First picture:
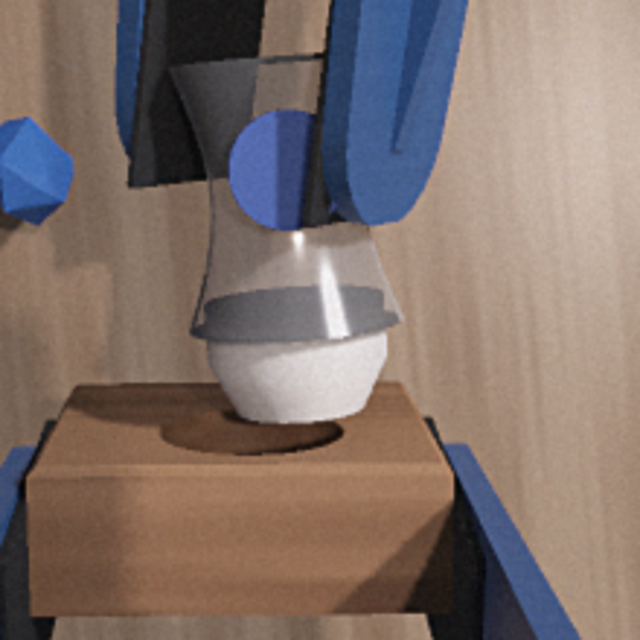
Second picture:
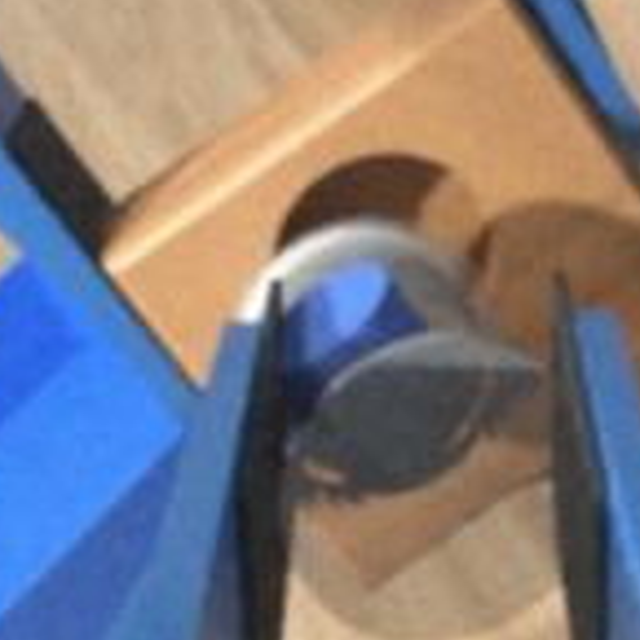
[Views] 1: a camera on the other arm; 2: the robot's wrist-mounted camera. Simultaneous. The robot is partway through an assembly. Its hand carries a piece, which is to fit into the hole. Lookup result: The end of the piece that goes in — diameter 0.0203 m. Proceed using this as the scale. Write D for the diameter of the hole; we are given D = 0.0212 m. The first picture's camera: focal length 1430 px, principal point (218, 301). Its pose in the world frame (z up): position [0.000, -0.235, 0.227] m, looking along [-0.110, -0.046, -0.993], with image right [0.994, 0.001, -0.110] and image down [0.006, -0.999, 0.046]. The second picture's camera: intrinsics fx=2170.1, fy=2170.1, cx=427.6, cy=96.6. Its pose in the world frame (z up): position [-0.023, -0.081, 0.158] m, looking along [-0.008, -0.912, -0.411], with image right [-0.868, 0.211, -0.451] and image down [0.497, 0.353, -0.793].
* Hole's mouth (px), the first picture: (250, 431)
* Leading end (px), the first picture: (301, 408)
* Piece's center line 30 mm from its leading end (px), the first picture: (282, 143)
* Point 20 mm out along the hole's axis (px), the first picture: (249, 255)
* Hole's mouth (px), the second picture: (386, 263)
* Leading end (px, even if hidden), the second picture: (343, 314)
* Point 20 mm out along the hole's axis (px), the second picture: (420, 344)
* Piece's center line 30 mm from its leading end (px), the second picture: (416, 445)
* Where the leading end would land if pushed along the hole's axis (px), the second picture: (340, 305)
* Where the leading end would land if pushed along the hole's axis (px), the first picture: (301, 428)
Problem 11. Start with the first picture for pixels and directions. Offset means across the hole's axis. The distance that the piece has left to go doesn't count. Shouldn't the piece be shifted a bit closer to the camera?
Yes
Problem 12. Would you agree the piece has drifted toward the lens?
No
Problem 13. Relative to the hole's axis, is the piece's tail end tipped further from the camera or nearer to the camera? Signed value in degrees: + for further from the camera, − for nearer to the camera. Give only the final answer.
1
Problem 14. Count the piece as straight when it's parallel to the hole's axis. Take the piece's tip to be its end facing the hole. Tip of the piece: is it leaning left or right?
Right.
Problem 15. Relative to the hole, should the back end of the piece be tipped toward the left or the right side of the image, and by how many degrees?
Toward the right side, 4 degrees
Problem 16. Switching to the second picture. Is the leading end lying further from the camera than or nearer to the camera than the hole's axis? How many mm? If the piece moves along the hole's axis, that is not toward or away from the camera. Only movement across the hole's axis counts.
Further, 2.3 mm
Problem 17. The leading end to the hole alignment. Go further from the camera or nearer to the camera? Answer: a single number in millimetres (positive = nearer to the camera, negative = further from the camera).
2.3
